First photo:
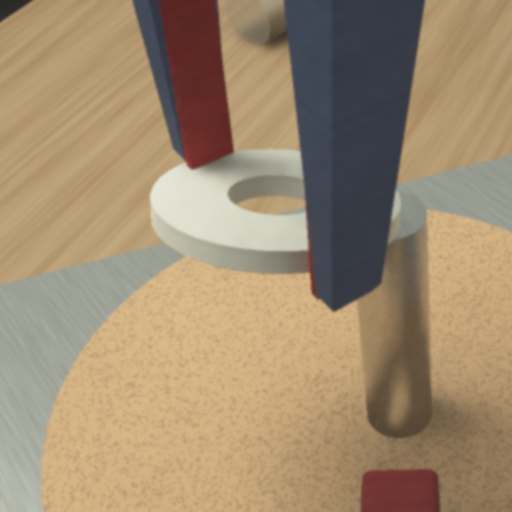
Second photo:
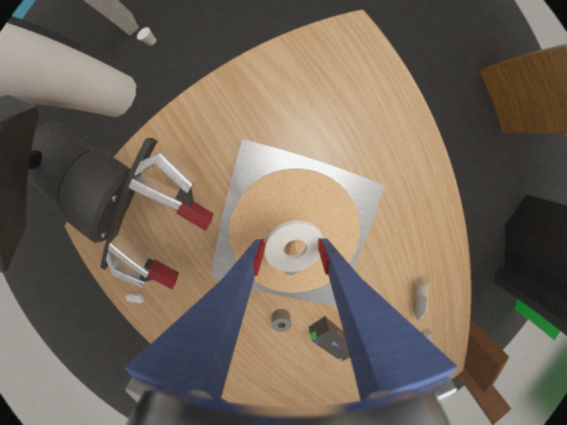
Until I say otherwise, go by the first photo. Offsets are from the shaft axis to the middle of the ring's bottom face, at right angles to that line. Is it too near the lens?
Yes
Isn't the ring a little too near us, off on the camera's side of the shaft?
Yes
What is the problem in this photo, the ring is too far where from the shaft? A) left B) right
A
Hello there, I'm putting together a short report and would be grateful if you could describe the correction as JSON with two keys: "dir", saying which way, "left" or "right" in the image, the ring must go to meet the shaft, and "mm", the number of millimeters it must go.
{"dir": "right", "mm": 21.0}
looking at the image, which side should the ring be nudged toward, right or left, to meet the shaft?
right
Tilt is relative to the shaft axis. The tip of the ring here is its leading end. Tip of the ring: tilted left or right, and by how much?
Left by 8°
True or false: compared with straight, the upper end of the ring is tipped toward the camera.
False
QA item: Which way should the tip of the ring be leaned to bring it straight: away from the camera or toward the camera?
The tip should be leaned 13° away from the camera.
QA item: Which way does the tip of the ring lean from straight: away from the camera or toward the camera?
The tip leans 13° toward the camera.
